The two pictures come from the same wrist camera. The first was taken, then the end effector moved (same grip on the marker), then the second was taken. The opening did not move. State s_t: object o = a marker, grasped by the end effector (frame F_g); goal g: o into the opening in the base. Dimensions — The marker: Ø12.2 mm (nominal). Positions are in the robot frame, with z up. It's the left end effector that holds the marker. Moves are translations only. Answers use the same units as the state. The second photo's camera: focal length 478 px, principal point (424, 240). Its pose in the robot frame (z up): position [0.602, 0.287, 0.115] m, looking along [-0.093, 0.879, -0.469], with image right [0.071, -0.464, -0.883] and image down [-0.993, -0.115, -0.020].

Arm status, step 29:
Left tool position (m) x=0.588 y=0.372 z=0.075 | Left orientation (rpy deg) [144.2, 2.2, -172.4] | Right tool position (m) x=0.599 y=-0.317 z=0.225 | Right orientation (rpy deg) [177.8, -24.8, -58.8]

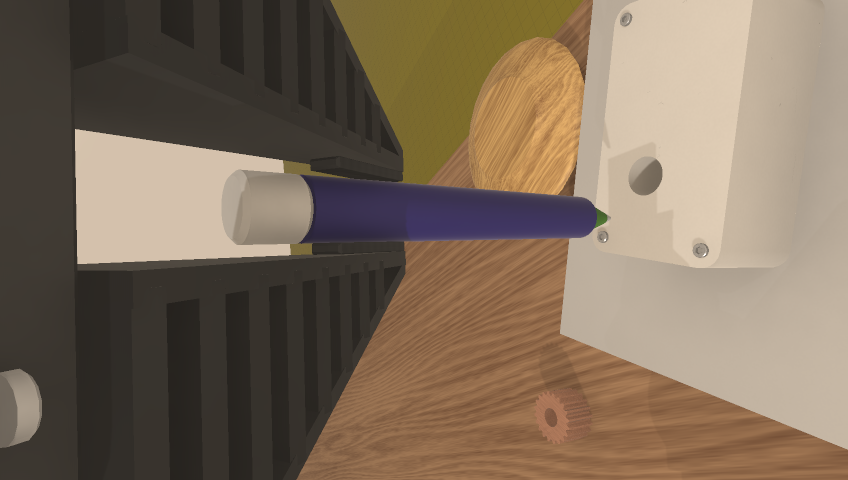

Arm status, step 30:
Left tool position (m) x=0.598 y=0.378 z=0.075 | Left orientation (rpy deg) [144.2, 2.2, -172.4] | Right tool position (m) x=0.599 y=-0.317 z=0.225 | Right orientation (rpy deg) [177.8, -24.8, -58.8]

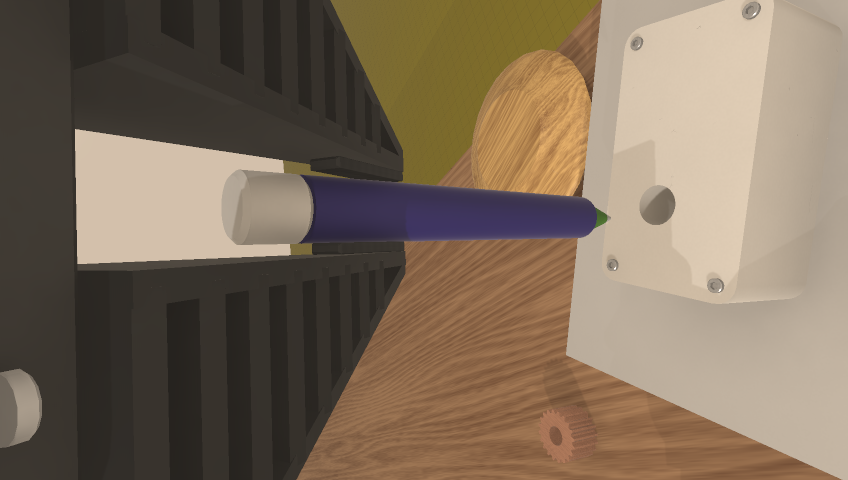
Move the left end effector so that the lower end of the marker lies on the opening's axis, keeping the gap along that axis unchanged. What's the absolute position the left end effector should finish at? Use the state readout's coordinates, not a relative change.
x=0.603 y=0.375 z=0.075
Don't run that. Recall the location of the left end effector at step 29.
x=0.588 y=0.372 z=0.075
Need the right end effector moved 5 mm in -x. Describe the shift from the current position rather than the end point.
x=-0.005 y=0.000 z=0.000
